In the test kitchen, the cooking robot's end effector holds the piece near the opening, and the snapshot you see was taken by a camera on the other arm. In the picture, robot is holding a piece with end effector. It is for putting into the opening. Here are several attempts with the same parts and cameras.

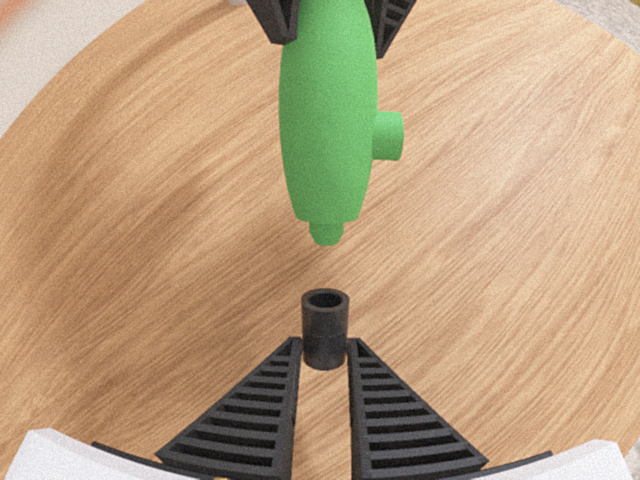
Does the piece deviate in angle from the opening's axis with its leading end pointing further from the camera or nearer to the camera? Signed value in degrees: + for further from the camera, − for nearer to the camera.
0

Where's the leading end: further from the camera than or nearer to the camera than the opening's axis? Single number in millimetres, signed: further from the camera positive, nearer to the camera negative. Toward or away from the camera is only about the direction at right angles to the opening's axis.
0.0

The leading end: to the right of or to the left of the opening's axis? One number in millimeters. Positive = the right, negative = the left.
0.0
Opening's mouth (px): (325, 299)
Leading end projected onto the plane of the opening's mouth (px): (325, 299)

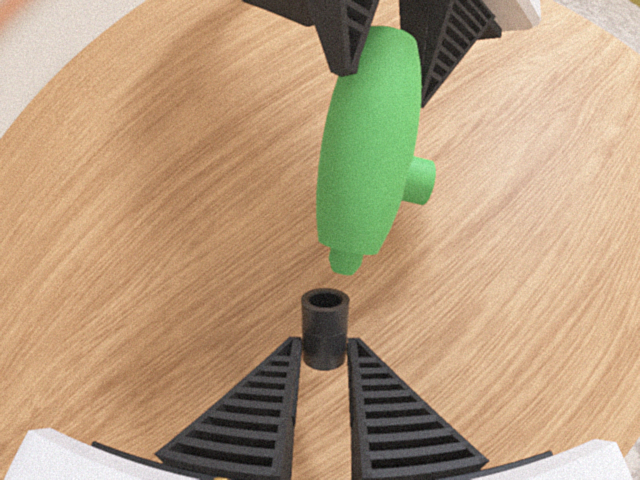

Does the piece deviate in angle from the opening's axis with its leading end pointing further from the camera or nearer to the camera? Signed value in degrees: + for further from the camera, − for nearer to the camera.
-8

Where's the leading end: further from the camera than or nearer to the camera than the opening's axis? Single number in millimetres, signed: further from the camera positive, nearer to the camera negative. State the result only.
-0.7

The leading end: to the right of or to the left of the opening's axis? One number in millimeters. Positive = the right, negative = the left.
5.1
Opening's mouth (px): (325, 299)
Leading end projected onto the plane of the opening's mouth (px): (341, 300)

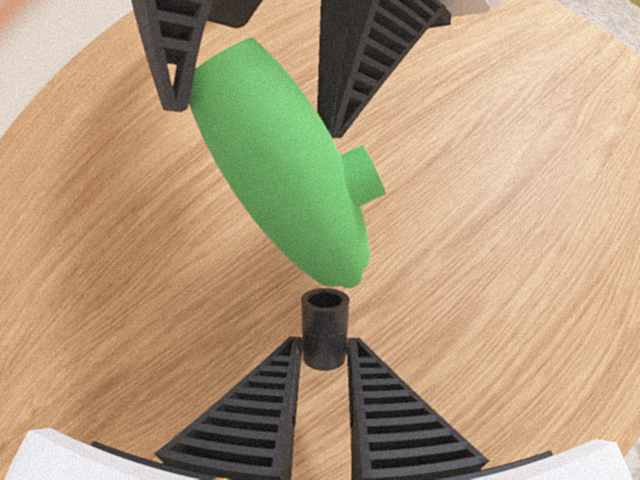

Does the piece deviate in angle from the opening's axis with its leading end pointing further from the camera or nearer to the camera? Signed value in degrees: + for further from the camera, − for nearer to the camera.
21

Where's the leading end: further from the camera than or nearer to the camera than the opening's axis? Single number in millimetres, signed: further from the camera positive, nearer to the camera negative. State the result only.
1.6

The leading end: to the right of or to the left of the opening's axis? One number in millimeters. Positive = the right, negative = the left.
8.1
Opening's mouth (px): (325, 299)
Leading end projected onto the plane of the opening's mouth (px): (351, 297)

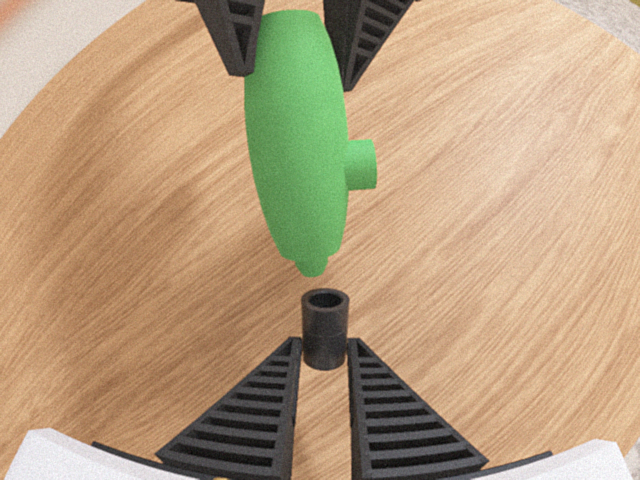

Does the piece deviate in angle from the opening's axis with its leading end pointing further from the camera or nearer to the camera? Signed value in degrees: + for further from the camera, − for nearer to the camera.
4

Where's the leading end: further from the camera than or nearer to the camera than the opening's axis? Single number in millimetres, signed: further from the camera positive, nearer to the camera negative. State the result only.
0.1

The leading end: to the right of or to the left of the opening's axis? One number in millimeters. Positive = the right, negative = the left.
-4.0
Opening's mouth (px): (325, 299)
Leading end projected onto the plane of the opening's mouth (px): (312, 298)

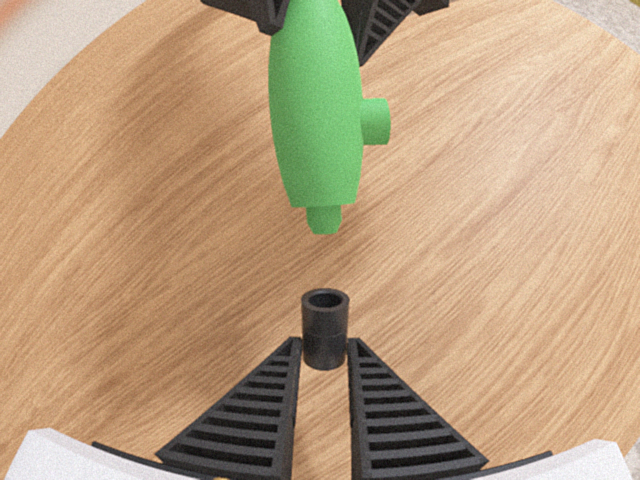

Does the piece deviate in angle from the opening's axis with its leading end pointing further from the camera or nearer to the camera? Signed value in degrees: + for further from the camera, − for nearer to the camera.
-9

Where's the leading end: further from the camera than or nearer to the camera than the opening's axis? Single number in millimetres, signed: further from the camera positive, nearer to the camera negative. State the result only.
-1.3

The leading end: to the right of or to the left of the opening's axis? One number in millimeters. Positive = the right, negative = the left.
-0.4
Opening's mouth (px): (325, 299)
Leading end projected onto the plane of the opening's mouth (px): (324, 301)

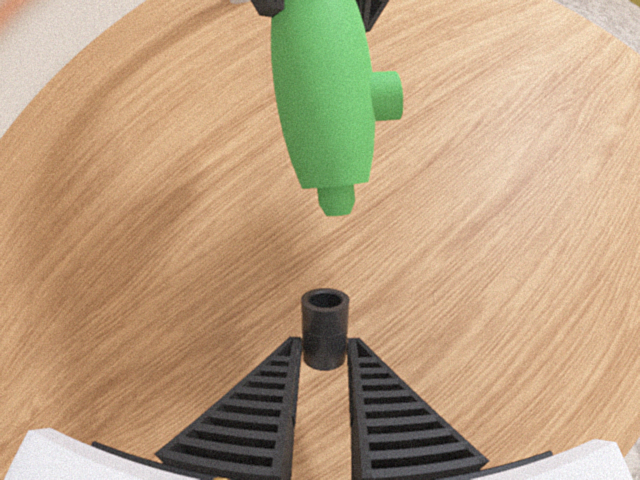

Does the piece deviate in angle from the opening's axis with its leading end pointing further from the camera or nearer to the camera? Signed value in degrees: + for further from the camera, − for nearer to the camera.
-6

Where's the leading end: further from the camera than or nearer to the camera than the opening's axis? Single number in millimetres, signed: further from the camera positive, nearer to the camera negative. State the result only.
-4.3

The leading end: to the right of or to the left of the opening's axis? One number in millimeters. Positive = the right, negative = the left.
3.2
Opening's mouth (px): (325, 299)
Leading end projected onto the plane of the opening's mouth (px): (335, 306)

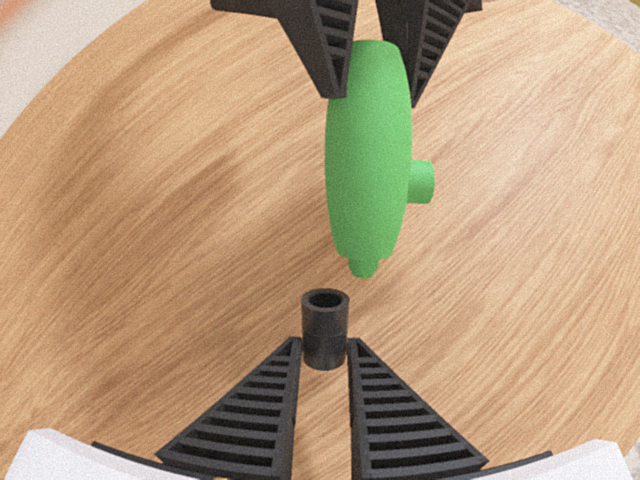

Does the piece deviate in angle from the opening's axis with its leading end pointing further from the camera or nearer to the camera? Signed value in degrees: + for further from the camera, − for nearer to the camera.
-3

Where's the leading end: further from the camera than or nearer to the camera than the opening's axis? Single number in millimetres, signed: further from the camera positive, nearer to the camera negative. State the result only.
7.7

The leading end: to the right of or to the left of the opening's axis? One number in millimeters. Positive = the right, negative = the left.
11.7
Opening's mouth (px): (325, 299)
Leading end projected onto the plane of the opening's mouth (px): (361, 289)

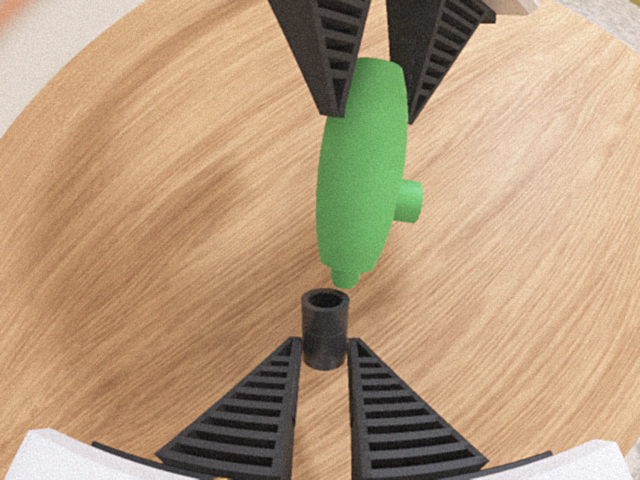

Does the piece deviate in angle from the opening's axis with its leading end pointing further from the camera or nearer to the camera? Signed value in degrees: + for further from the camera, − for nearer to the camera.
-4

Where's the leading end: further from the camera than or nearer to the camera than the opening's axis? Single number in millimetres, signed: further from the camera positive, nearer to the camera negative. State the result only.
8.6

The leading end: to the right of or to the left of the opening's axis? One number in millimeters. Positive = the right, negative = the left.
5.8
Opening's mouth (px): (325, 299)
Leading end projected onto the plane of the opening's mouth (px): (343, 287)
